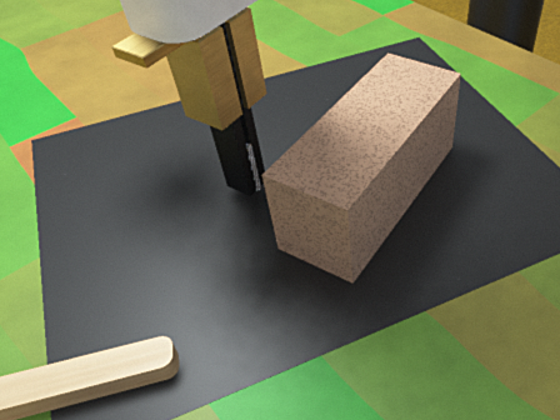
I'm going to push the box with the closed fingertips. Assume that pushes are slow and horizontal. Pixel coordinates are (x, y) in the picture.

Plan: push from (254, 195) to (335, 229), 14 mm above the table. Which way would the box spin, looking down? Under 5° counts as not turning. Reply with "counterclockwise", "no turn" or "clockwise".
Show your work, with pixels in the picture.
In the picture, it goes mostly right.
The center of mass is at (371, 158). Projected to the push's height, it's at (372, 178).
The push's line passes below the center of mass.
Pushing right, below the center of mass, turns it counterclockwise.
Answer: counterclockwise
